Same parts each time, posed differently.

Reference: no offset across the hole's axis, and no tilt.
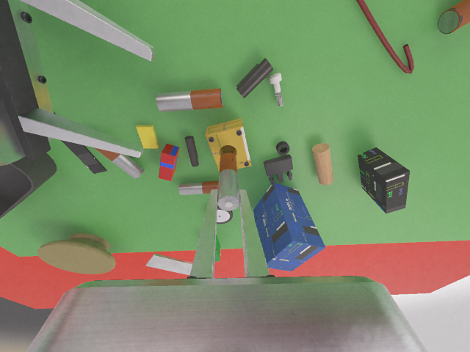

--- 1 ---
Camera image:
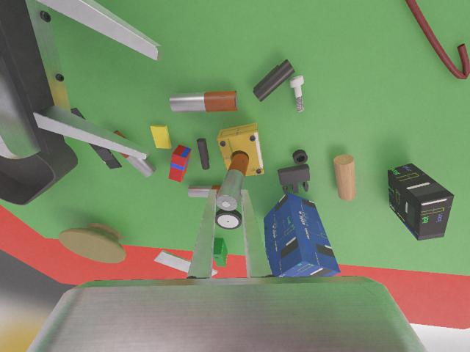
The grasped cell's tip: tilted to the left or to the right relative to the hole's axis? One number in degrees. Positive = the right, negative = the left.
7
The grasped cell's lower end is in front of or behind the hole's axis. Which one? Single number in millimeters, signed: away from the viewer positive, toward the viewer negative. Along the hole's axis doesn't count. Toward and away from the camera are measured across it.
0.9
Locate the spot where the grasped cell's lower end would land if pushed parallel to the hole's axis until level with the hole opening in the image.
x=241, y=159

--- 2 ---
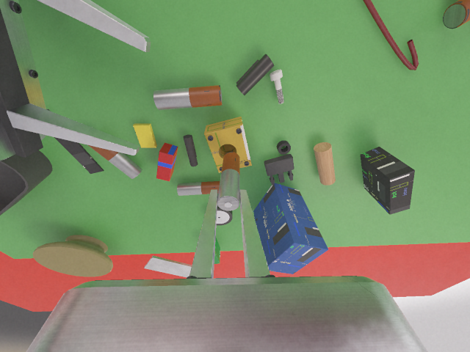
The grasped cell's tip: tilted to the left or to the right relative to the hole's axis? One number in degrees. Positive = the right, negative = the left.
4
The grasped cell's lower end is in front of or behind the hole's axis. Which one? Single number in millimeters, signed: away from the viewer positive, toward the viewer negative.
2.8
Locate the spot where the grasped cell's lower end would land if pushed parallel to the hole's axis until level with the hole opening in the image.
x=231, y=154

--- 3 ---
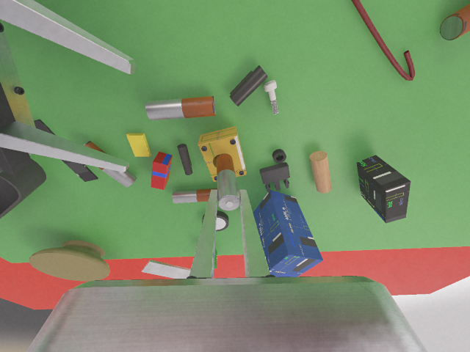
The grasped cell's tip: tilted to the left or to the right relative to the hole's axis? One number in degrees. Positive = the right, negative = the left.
-4
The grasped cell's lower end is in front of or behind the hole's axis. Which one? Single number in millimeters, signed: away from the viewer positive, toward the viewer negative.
-3.3
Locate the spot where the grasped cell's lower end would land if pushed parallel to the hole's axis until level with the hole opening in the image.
x=224, y=159

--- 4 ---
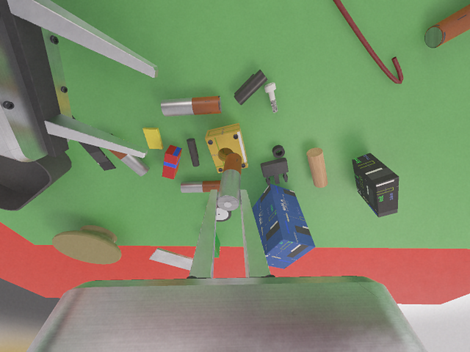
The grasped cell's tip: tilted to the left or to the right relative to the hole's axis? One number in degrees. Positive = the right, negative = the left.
3
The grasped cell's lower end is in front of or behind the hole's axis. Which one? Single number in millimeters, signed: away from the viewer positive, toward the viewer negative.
-10.1
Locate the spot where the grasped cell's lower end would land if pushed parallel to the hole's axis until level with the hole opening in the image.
x=233, y=148

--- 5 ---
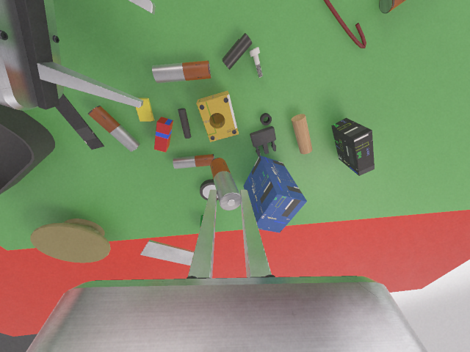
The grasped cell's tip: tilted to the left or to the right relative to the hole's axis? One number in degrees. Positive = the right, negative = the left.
-8
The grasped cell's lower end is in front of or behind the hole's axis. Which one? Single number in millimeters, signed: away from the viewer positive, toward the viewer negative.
29.7
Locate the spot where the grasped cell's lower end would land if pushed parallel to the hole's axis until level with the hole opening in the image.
x=217, y=141

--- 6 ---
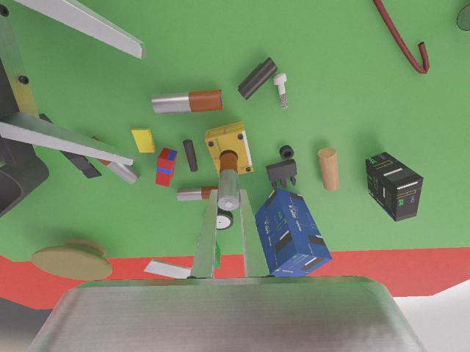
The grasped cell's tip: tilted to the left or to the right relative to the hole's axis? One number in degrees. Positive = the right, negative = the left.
0
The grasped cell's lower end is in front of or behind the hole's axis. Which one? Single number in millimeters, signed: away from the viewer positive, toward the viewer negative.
2.0
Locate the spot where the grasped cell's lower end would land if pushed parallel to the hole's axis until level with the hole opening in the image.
x=228, y=159

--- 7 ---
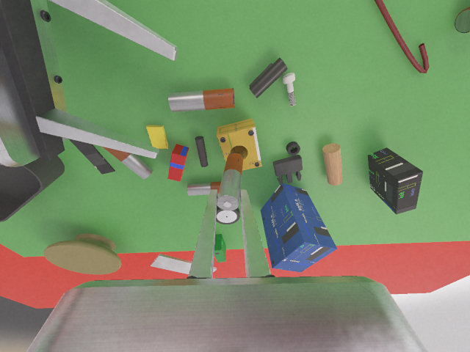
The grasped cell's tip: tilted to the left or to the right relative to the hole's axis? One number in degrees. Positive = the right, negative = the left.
8
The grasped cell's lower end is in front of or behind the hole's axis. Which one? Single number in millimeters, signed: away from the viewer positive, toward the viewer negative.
0.0
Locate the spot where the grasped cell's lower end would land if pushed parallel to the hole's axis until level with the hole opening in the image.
x=234, y=153
